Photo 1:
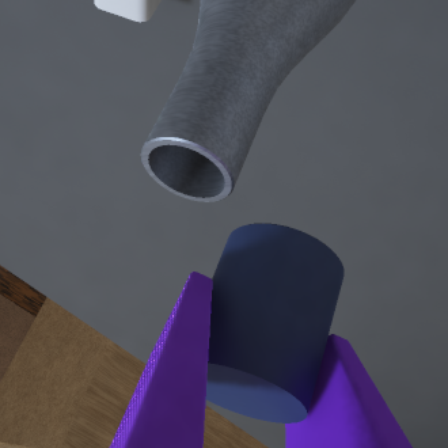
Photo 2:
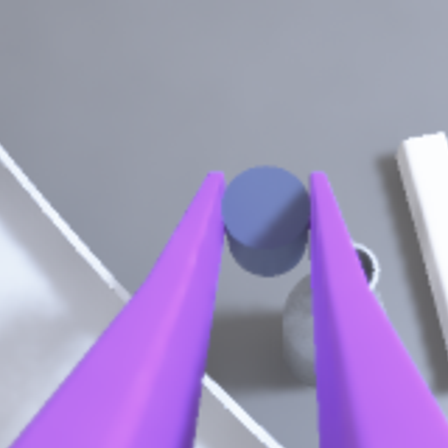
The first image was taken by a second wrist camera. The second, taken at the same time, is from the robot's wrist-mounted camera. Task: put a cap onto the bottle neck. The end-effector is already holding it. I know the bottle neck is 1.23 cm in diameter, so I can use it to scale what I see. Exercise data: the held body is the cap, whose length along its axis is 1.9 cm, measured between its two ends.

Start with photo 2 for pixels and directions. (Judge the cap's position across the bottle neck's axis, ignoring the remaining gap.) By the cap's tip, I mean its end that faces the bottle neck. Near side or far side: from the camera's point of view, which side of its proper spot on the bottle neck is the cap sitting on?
Far side

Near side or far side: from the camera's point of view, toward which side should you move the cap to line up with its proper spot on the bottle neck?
Near side
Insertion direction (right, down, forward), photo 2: [-0.01, 0.52, 0.85]
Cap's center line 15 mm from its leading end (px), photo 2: (266, 214)
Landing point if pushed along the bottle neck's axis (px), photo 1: (288, 247)
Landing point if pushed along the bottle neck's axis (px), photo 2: (268, 241)
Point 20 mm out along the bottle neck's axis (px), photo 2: (359, 239)
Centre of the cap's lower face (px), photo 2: (267, 239)
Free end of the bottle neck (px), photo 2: (349, 270)
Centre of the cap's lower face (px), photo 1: (285, 257)
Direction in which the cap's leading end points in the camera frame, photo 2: [-0.01, 0.52, 0.85]
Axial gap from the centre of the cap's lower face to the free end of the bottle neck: 1.7 mm
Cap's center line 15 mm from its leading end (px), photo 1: (250, 363)
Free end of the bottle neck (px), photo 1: (186, 172)

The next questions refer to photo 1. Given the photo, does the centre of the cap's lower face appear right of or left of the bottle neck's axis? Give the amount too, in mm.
Right, 15.6 mm

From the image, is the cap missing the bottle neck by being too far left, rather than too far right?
No

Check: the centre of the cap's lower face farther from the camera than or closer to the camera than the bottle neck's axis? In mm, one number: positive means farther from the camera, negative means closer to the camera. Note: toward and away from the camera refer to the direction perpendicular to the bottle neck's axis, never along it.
7.8

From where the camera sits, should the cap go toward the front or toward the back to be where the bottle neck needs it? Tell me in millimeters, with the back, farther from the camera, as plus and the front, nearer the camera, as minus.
-7.8 mm
